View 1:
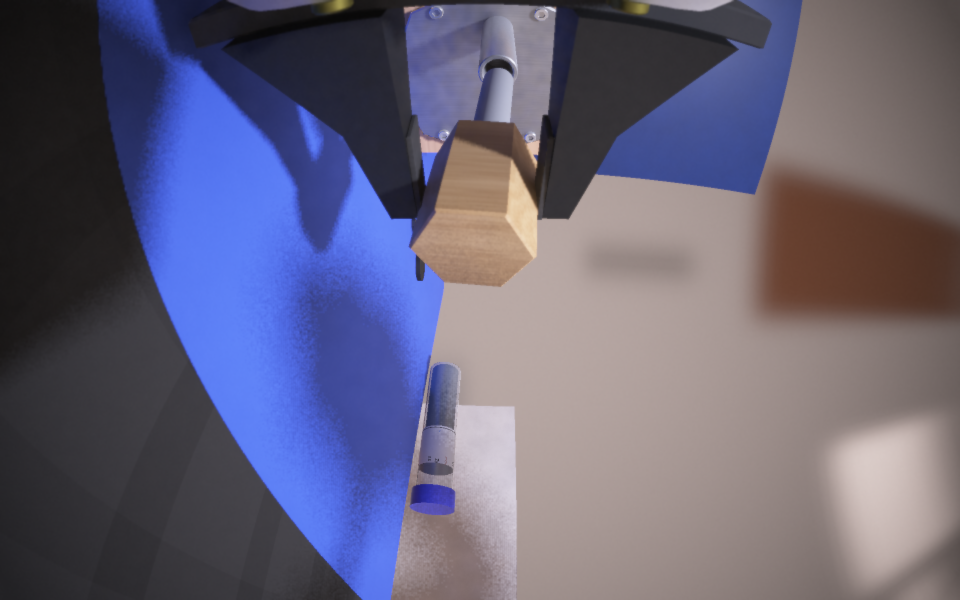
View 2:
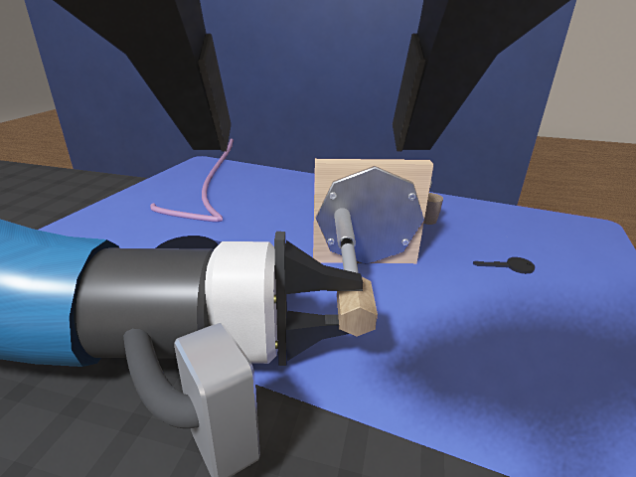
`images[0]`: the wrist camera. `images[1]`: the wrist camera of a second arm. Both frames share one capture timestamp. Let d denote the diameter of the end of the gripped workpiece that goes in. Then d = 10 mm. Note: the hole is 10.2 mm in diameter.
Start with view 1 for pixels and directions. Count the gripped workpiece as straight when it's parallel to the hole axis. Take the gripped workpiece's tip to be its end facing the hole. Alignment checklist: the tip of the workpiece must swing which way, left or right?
left
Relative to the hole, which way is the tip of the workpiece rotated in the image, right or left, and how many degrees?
Right, 4 degrees
